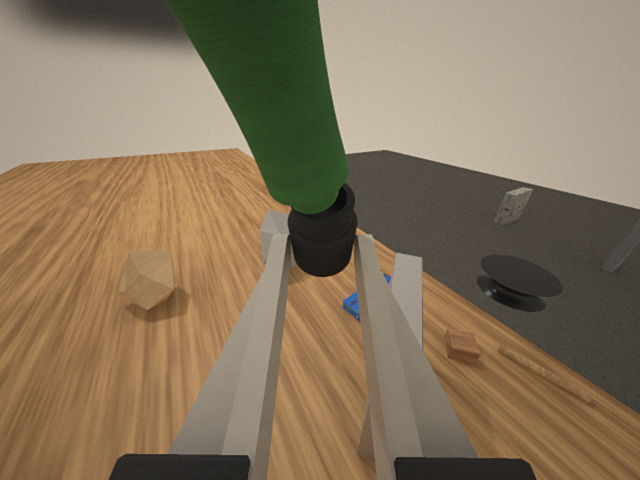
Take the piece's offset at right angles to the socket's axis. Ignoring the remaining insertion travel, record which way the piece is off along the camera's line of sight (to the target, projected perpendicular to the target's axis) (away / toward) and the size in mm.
Toward, 1 mm
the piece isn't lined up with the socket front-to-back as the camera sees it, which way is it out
forward, toward the camera
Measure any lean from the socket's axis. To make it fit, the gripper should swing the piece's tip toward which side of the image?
Left
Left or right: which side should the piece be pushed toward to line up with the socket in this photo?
right
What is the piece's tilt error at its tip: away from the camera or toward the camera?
The tip is off by 2° away from the camera.
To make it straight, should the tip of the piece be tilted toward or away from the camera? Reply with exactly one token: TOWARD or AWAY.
TOWARD
